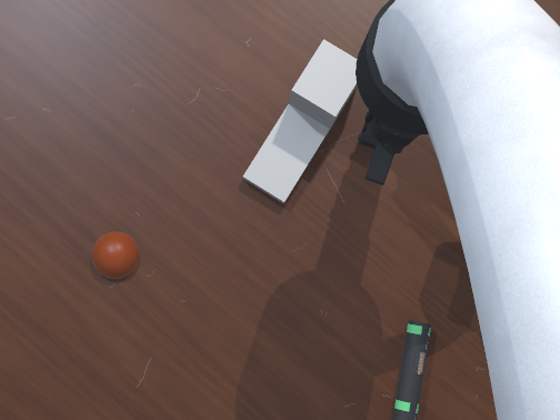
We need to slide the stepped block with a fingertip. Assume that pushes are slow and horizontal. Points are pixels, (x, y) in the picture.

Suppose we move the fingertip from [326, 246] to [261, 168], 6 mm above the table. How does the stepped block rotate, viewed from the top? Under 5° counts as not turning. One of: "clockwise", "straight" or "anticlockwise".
clockwise
